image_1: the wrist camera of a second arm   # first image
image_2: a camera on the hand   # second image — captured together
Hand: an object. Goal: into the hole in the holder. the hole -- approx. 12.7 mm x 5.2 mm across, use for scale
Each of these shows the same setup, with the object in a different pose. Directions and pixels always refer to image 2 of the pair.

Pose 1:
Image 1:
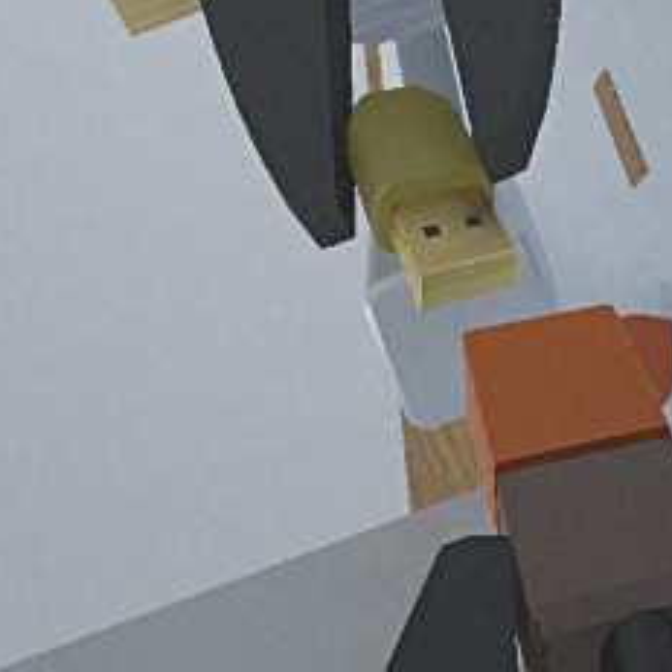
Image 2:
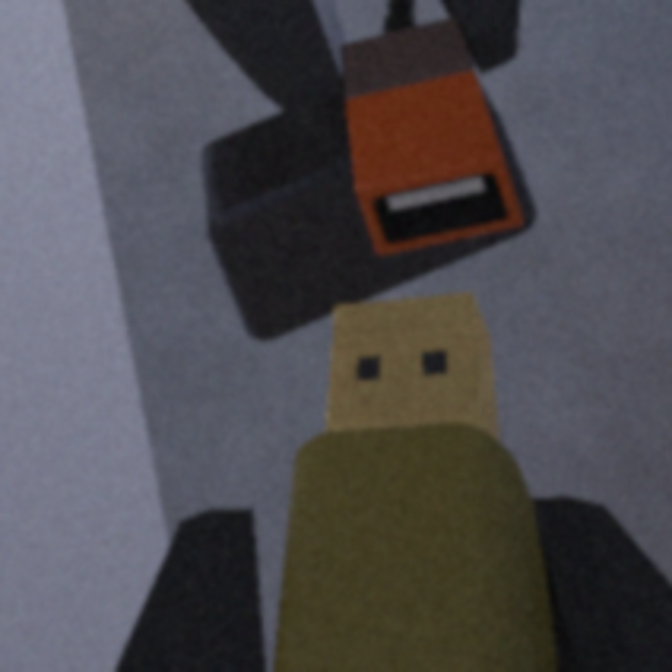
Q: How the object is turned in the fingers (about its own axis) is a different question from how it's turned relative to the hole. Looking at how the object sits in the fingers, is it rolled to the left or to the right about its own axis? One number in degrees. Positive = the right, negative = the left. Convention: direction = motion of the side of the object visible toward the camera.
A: -21
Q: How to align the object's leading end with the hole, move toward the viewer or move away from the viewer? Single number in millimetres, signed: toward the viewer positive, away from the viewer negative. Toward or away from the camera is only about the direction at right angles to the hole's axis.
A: -3.1
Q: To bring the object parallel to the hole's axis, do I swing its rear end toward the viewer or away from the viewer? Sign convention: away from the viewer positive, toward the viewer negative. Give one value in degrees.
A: -3
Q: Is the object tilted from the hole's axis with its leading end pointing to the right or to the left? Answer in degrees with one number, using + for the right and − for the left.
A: 8
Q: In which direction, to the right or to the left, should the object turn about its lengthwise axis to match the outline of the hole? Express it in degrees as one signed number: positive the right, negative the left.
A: 3
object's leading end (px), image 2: (410, 320)
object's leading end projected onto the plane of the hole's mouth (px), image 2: (389, 183)

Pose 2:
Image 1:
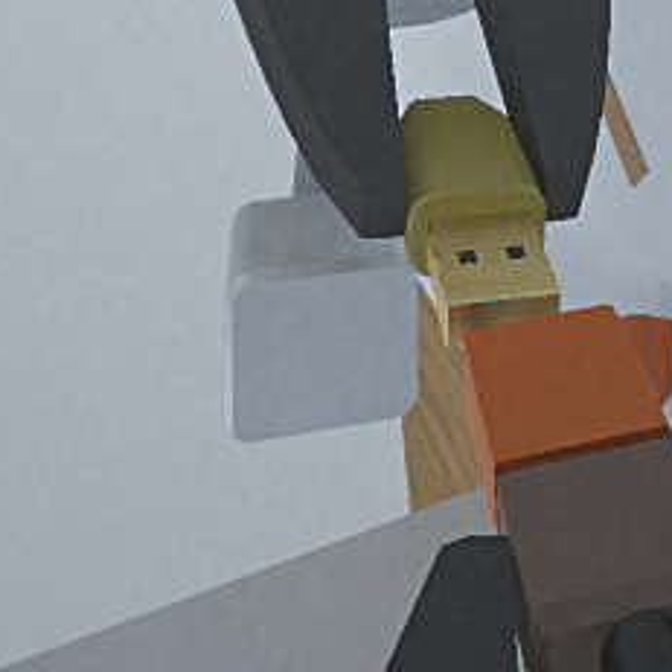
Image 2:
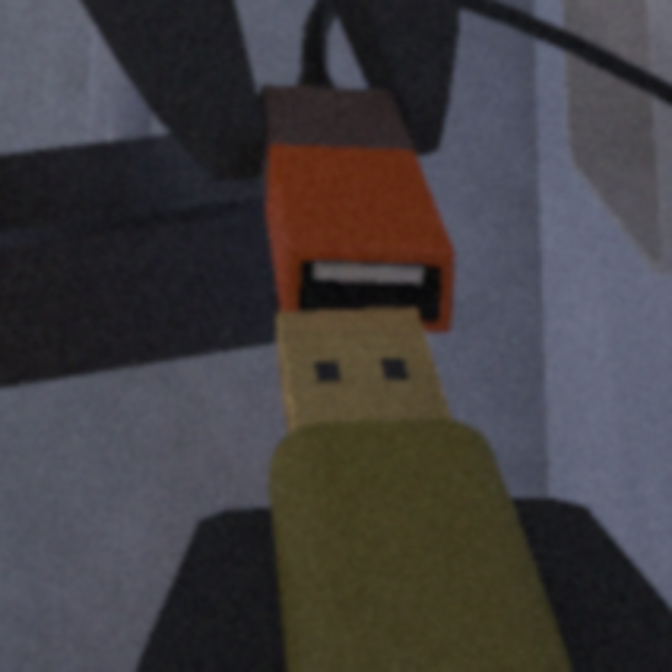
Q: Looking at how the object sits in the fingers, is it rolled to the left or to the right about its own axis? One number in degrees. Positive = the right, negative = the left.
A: 0
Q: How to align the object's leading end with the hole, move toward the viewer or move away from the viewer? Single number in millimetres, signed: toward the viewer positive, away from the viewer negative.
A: 0.3
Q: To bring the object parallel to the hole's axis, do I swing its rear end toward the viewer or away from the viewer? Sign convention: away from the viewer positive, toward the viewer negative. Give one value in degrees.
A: 0
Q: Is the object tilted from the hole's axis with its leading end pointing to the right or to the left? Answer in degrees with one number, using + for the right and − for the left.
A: 0
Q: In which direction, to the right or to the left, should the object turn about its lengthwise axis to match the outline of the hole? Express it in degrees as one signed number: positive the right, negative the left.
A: 4
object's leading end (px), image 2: (347, 334)
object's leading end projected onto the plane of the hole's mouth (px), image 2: (339, 302)

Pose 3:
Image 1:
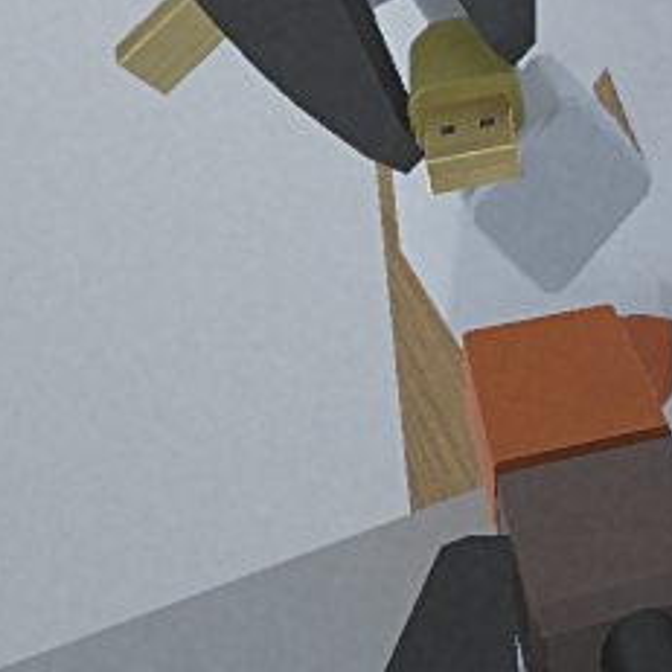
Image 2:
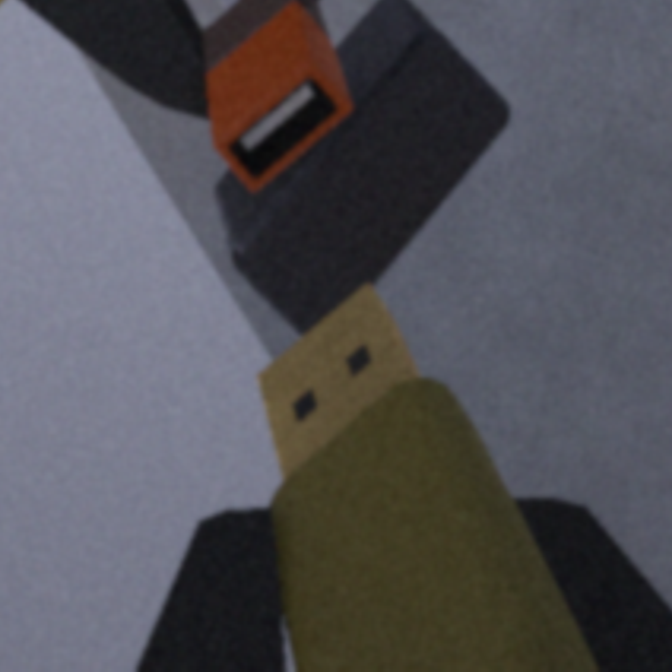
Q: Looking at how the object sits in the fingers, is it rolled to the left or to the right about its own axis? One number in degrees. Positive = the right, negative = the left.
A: -32
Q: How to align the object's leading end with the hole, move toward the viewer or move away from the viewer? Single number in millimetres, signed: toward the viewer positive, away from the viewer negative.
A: 1.7
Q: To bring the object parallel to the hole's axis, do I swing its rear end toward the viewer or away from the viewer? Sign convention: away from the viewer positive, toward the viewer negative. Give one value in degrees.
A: 4
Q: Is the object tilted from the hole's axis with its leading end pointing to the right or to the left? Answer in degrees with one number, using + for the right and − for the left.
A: -7
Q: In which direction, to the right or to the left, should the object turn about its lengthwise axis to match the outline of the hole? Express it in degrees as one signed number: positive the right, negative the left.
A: -7
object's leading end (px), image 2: (326, 348)
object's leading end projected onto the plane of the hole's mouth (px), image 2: (285, 142)

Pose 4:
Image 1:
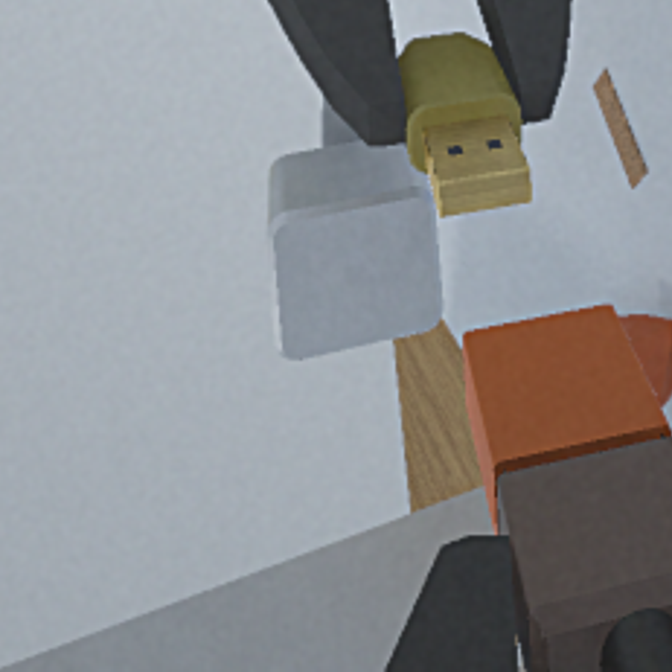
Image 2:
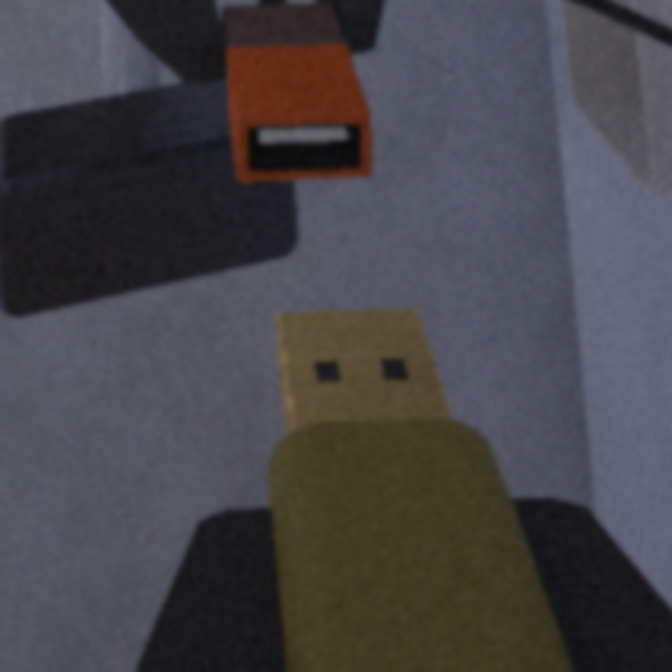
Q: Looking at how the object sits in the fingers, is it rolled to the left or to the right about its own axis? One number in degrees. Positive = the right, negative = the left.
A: 0
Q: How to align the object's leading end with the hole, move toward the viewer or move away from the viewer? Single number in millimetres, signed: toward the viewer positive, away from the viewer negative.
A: 0.0
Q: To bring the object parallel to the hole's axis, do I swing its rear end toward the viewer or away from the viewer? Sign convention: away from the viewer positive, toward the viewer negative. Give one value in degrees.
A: 0
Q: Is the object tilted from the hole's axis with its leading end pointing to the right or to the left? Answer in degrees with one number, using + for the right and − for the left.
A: 0
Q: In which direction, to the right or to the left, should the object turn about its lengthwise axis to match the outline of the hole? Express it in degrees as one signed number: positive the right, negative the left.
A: 0
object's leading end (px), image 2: (347, 334)
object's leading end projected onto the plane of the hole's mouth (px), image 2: (304, 147)
